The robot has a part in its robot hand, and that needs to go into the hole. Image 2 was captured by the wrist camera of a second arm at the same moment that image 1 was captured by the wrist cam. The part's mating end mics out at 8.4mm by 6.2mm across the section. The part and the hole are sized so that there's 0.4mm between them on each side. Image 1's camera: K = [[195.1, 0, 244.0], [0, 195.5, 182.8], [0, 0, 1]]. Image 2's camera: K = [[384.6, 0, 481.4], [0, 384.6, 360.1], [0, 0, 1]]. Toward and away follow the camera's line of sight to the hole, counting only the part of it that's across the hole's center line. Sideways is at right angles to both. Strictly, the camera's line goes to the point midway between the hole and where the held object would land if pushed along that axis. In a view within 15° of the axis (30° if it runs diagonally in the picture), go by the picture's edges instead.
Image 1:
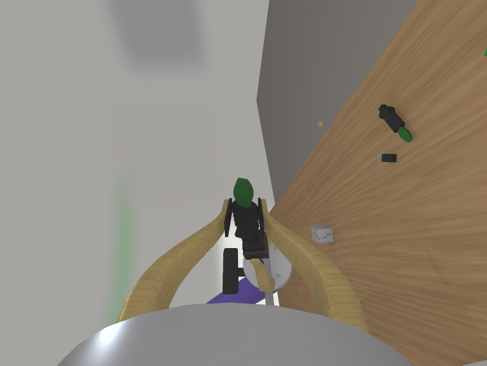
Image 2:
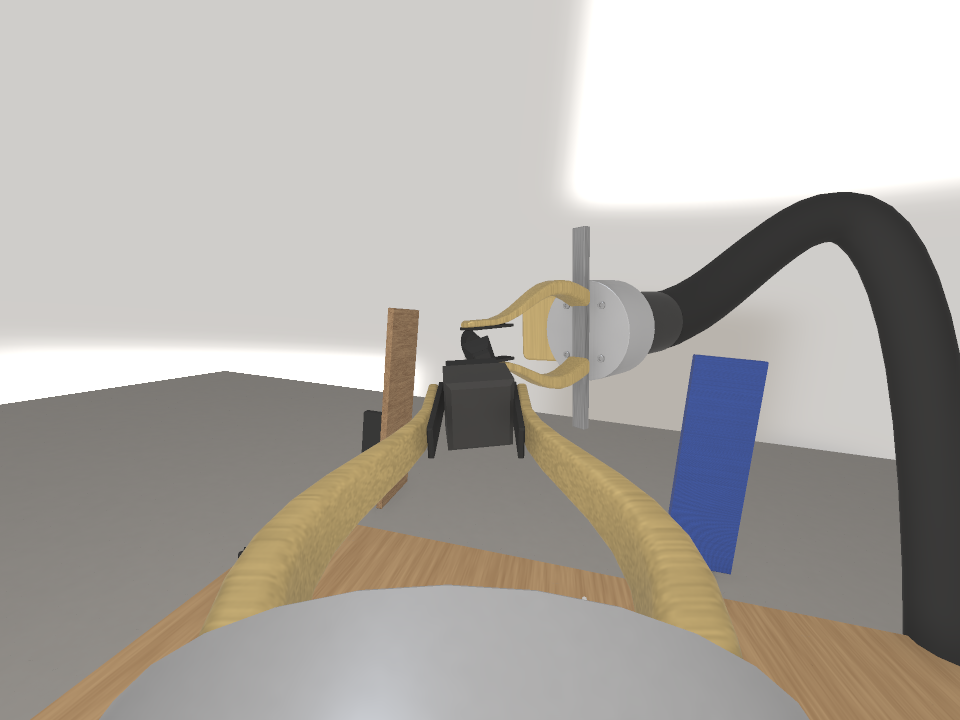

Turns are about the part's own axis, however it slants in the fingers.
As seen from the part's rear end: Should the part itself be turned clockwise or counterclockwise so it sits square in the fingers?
counterclockwise
